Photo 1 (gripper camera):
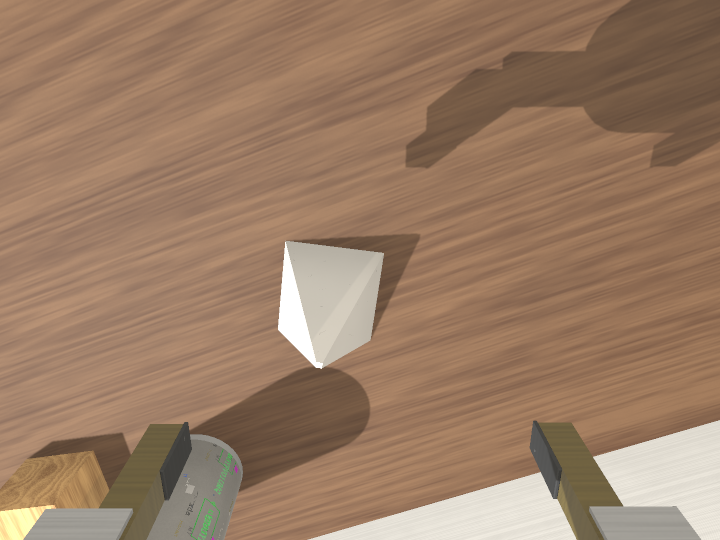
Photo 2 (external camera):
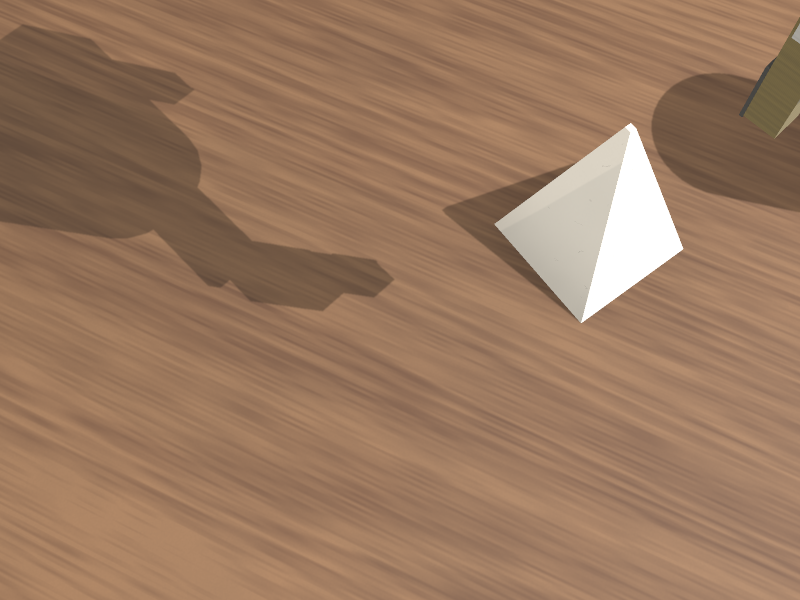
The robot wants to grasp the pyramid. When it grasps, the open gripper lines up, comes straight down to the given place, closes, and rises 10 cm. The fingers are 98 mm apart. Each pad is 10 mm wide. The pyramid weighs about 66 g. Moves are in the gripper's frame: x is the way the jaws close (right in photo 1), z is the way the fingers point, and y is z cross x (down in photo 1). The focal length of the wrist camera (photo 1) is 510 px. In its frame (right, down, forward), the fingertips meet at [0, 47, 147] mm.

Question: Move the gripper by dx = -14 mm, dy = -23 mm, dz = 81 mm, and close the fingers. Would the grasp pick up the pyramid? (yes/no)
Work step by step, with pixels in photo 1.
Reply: Open fingertips: [210, 265] and [443, 264]
Their height above the table: 54 mm
Way in: clear.
Between the pads: nothing. They close 21 mm to the side of it.
Answer: no
